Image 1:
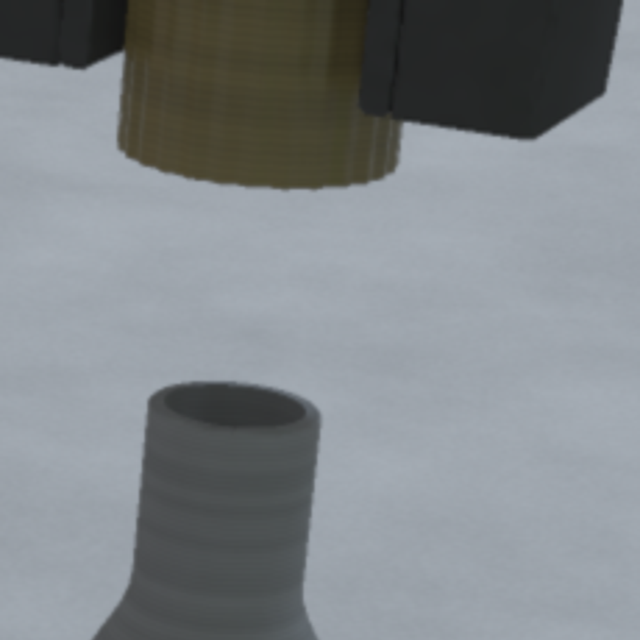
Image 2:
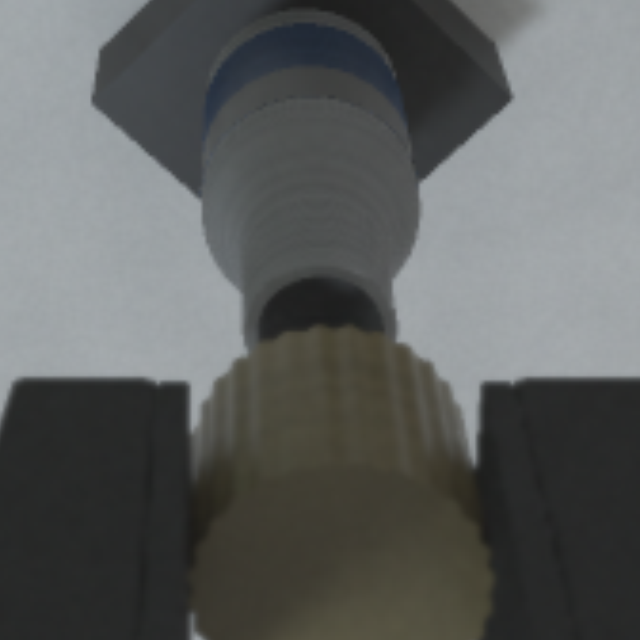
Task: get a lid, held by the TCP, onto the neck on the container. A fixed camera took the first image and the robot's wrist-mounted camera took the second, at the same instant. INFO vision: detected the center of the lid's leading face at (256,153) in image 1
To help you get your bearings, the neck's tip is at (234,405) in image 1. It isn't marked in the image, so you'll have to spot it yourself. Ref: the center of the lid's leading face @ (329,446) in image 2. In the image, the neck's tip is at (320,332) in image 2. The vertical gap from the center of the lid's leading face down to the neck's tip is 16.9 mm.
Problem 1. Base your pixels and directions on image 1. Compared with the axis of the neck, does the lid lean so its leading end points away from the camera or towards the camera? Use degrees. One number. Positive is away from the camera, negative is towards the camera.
0
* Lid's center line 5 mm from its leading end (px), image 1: (264,76)
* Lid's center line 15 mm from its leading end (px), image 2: (340,580)
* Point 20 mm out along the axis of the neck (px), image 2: (332,482)
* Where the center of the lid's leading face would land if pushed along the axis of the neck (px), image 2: (319,323)
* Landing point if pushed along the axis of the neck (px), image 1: (231,408)
